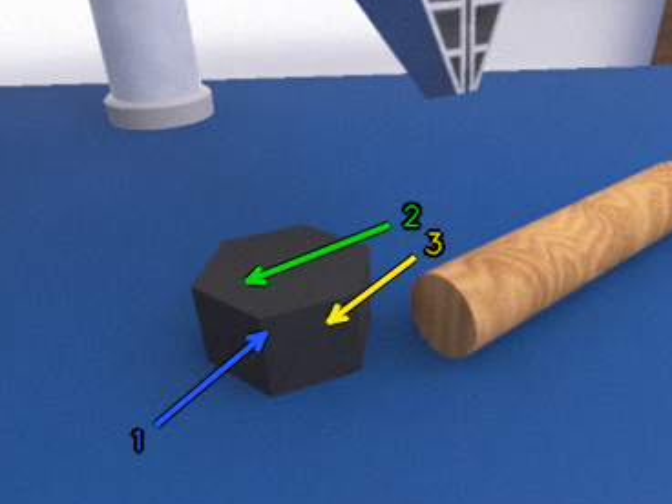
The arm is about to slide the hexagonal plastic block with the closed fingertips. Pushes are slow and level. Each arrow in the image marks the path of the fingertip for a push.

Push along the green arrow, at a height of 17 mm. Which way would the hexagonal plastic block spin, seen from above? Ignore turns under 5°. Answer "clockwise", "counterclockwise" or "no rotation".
counterclockwise
